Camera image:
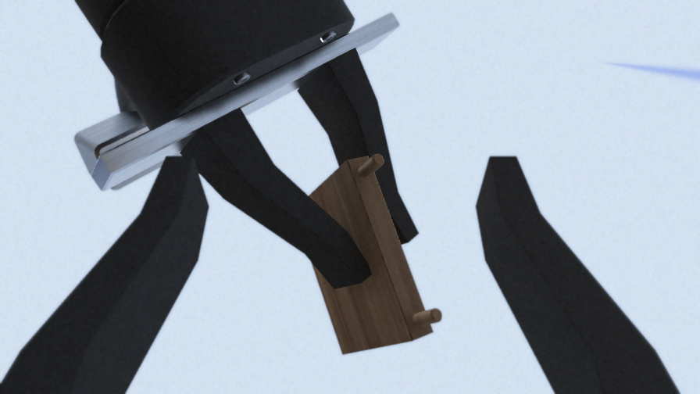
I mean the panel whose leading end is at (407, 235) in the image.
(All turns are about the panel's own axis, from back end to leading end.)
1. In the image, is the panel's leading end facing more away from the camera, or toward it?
toward
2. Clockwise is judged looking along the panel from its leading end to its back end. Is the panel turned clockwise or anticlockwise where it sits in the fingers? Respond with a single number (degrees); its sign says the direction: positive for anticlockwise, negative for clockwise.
-19
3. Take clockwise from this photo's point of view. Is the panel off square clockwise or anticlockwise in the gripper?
clockwise
